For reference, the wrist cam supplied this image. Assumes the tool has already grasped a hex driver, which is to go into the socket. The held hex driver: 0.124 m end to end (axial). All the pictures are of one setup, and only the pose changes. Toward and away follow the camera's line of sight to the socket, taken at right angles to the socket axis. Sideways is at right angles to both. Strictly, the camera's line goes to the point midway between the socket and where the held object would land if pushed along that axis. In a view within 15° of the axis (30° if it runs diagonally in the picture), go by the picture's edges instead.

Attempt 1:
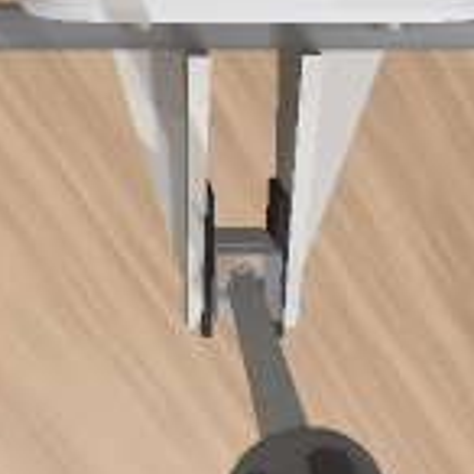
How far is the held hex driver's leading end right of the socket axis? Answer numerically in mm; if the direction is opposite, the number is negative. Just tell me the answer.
-0.7
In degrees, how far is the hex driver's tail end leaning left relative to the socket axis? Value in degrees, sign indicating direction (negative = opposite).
2.0
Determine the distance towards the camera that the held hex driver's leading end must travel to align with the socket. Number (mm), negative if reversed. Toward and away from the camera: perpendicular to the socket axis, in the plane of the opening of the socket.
-0.8
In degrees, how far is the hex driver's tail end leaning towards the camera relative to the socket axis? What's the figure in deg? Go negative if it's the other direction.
2.0
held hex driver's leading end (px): [243, 286]
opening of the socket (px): [249, 288]
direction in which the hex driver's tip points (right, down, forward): [0.01, -0.25, 0.97]

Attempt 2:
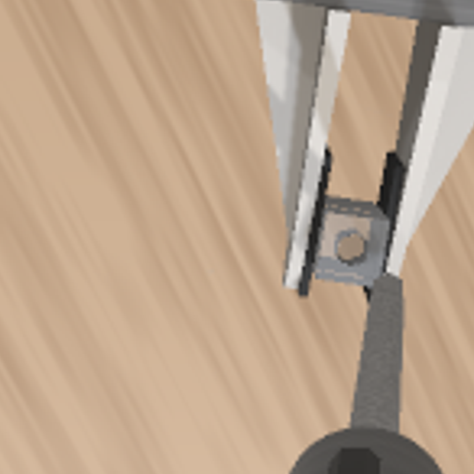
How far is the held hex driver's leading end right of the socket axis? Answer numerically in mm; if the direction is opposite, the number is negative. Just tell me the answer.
5.0
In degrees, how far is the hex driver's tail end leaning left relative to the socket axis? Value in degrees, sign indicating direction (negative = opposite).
8.1
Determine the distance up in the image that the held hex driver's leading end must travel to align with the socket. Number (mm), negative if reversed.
4.7
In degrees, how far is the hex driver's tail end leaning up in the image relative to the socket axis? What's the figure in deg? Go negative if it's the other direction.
-1.4
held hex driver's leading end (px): [388, 287]
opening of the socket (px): [352, 250]
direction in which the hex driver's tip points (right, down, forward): [0.21, -0.25, 0.95]

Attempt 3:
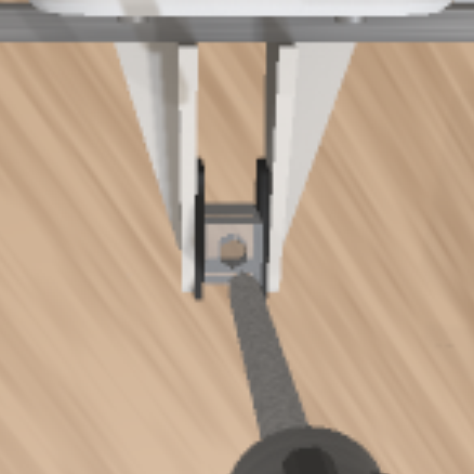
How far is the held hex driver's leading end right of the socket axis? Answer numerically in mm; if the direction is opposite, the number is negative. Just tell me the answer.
0.0
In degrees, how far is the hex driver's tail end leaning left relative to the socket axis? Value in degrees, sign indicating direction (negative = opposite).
0.0
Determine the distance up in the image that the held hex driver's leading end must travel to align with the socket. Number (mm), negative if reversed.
0.0
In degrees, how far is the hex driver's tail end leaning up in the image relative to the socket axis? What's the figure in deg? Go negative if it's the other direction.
0.0
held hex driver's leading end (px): [243, 286]
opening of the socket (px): [233, 254]
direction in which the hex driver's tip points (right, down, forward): [0.01, -0.25, 0.97]

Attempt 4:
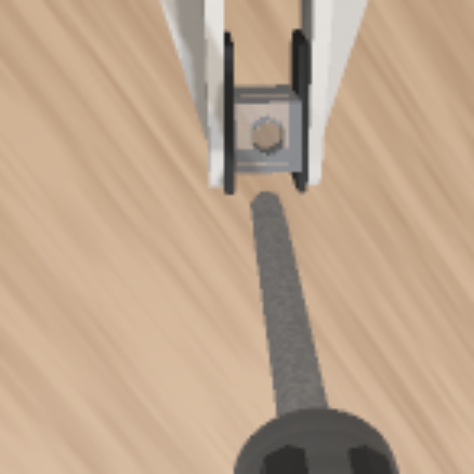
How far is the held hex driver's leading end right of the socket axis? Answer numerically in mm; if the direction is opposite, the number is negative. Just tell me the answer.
-0.4
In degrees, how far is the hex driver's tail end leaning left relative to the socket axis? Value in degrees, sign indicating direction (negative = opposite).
1.0
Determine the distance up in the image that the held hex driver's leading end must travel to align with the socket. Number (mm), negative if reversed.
9.3
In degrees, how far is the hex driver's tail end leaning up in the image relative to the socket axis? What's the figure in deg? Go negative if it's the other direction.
-4.2
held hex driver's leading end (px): [266, 205]
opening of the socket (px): [269, 138]
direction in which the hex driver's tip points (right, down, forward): [0.04, -0.37, 0.93]

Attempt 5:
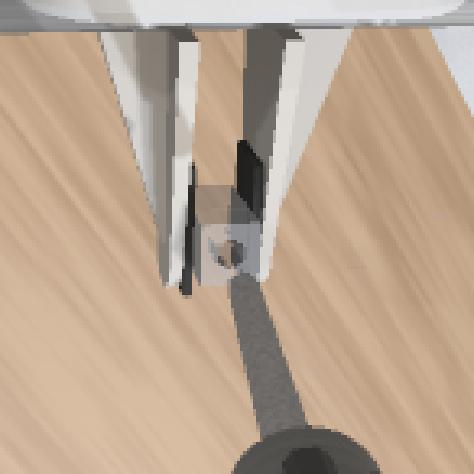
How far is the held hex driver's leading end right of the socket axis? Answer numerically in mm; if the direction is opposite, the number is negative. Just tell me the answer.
-1.4
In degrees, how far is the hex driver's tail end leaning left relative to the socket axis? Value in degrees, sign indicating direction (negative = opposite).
10.0
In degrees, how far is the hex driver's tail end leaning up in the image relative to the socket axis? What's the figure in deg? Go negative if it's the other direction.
8.4
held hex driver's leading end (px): [243, 286]
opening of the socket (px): [230, 254]
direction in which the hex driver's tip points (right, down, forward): [0.01, -0.25, 0.97]
